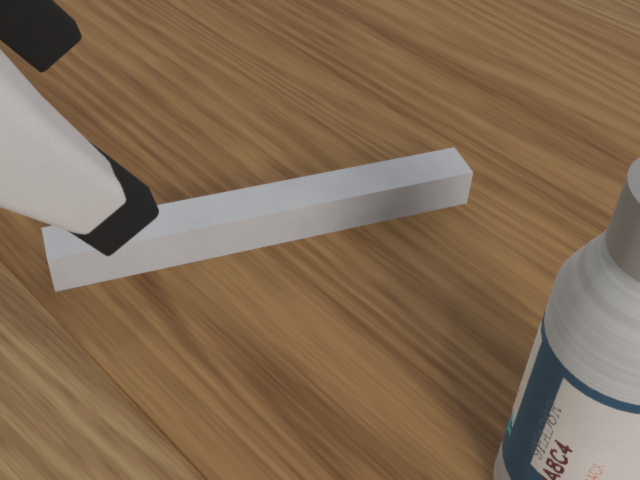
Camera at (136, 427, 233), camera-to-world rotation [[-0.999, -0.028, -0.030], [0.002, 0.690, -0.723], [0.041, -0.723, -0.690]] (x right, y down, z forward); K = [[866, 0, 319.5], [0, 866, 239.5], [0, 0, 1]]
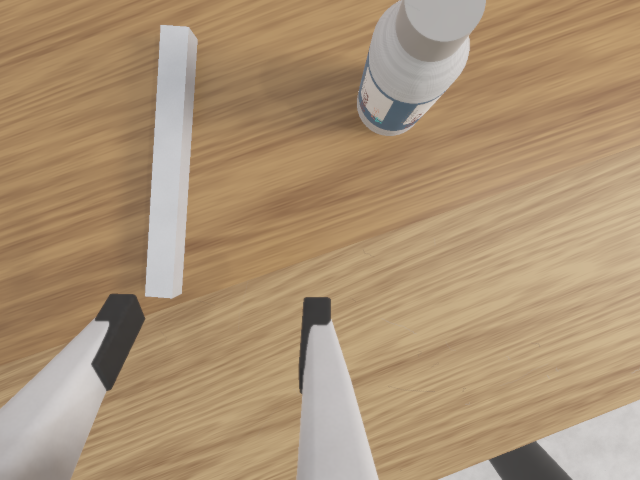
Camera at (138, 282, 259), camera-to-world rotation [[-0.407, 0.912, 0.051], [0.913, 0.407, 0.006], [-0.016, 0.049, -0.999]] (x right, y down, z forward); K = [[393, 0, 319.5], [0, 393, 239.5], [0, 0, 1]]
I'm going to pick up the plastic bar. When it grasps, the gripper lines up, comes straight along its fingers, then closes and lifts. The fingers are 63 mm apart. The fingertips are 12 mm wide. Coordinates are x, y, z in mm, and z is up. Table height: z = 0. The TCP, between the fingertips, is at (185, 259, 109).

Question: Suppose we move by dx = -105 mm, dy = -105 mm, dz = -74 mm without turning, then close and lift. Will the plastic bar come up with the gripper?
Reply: No.
